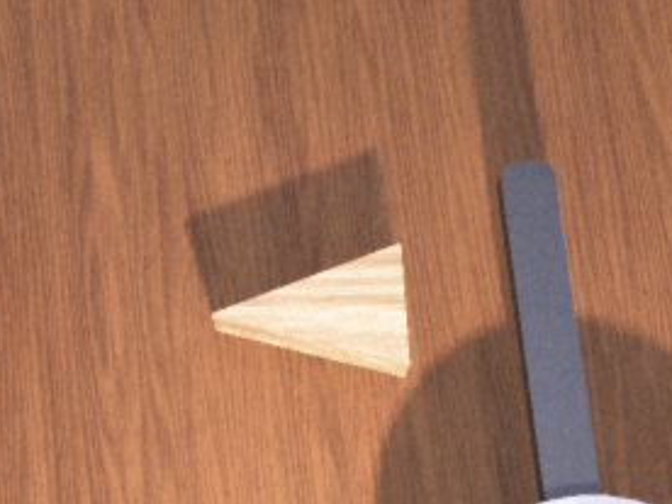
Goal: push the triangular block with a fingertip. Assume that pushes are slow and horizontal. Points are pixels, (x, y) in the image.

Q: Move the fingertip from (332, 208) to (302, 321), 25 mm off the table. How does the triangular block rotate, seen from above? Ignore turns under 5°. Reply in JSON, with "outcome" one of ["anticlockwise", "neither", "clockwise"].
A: {"outcome": "anticlockwise"}
